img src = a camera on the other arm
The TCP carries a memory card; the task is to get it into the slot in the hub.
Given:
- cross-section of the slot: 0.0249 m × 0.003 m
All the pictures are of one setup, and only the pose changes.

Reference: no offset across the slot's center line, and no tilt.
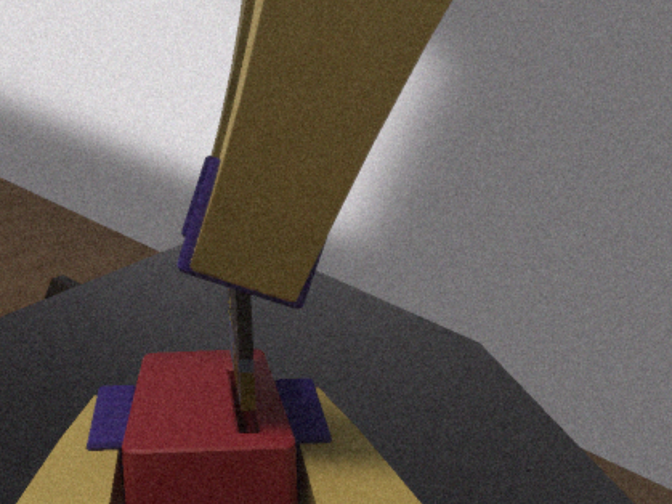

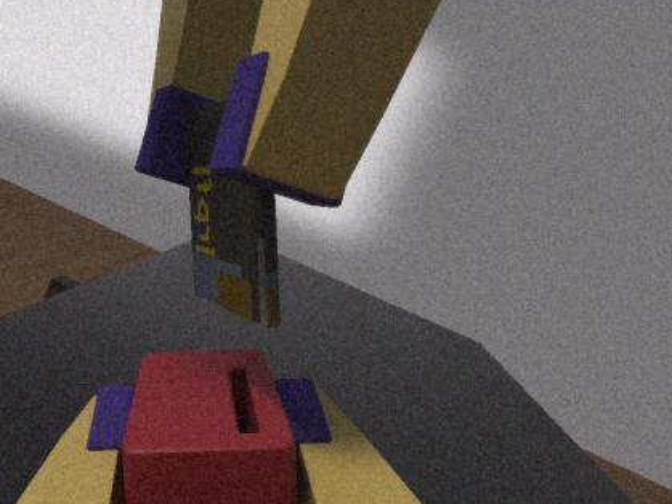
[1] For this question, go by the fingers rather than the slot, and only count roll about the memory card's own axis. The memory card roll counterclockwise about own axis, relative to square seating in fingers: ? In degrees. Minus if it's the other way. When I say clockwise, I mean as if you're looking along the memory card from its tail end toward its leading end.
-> 1
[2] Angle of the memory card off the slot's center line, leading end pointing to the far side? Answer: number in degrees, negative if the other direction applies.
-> -1
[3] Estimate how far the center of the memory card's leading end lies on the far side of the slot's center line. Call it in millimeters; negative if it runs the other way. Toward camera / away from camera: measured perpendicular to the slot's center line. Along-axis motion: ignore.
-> -2.5
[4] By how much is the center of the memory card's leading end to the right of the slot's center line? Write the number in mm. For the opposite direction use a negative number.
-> -0.9
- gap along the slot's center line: 15.1 mm

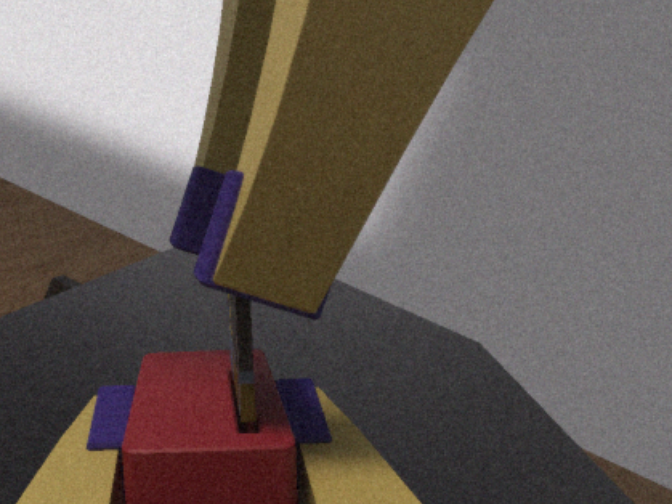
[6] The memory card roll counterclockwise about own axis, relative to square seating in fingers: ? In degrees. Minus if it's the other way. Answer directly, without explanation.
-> -8
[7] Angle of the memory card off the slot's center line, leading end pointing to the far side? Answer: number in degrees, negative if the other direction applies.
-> 0
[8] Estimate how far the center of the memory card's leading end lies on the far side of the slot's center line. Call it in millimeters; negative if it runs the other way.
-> 0.4
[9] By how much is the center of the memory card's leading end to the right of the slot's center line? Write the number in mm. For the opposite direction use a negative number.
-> -0.1
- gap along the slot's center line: 0.9 mm

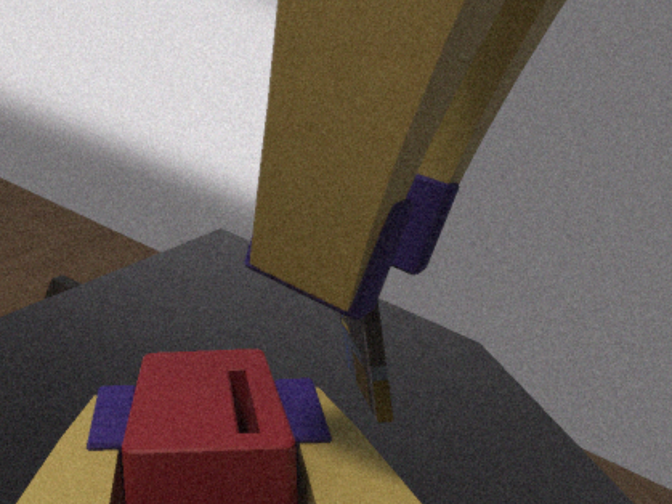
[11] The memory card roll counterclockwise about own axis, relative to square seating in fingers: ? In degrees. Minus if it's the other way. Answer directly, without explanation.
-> 29
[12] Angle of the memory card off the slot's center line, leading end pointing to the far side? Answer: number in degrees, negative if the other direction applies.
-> -2
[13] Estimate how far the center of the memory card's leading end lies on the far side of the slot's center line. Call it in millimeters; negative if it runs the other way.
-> -1.6
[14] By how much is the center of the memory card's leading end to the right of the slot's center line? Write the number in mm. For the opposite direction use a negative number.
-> 19.1
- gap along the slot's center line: 2.2 mm

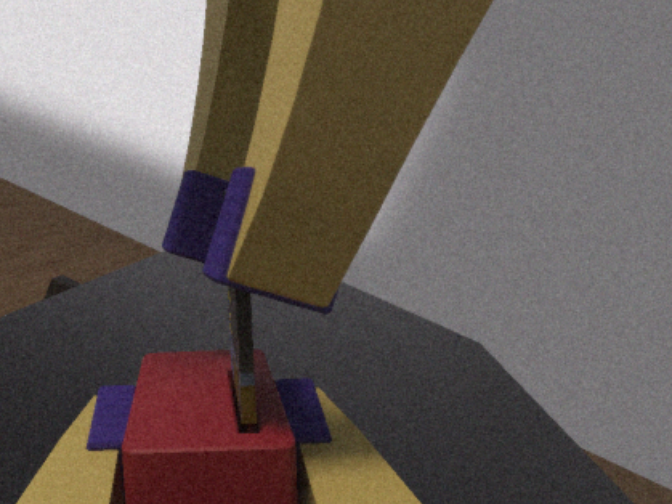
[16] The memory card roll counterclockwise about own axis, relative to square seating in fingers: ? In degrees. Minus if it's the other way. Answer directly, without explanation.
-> -13
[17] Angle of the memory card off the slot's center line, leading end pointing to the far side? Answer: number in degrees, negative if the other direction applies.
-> 0
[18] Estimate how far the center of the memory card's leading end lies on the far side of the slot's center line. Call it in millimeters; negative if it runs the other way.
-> 0.0
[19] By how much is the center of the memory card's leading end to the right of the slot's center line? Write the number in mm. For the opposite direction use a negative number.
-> 0.0
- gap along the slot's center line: 0.8 mm

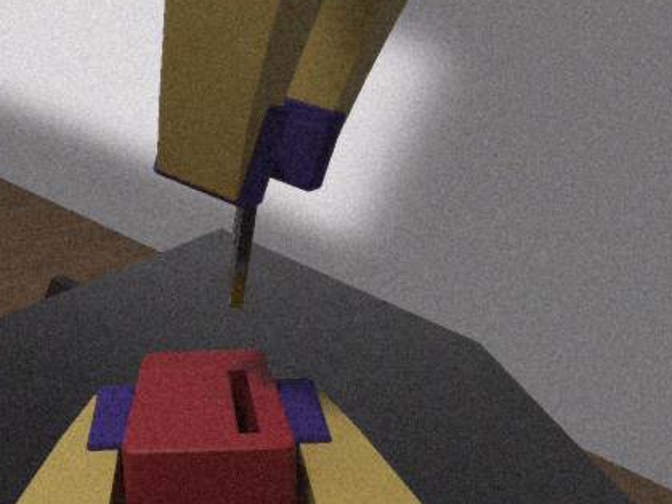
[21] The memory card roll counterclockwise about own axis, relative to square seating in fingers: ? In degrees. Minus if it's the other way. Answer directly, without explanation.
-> 27
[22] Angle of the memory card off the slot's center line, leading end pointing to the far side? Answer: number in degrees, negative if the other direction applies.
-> 1
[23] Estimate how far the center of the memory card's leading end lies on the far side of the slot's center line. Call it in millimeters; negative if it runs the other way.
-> 10.7
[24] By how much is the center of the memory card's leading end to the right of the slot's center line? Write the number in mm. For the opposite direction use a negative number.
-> -0.6
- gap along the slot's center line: 15.1 mm
